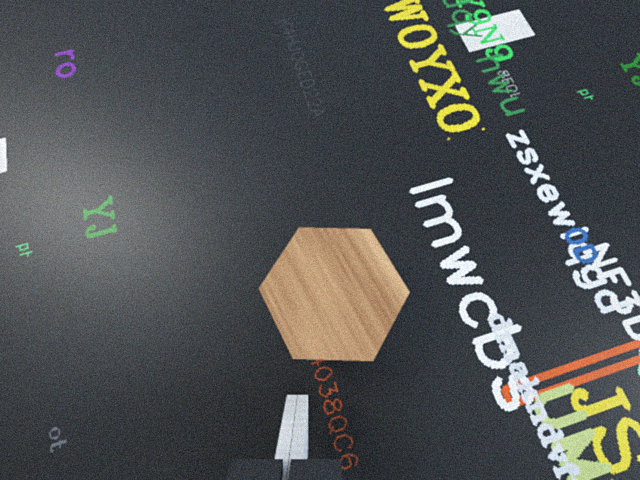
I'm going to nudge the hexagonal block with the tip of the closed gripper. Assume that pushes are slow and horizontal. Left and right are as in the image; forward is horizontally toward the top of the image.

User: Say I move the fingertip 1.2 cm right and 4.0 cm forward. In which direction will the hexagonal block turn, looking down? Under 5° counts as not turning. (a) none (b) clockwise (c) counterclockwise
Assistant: a

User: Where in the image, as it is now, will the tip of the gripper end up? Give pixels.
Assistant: [327, 316]
